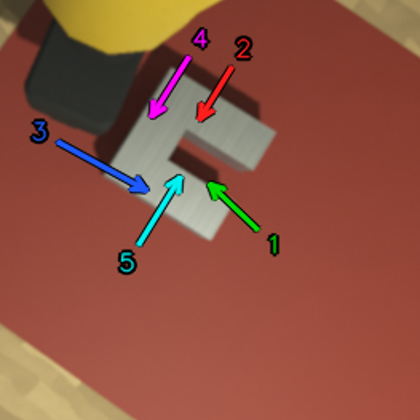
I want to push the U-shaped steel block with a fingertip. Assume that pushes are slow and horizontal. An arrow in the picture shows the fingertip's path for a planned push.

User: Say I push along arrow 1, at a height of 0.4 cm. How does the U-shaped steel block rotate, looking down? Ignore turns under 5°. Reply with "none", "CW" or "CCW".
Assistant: none
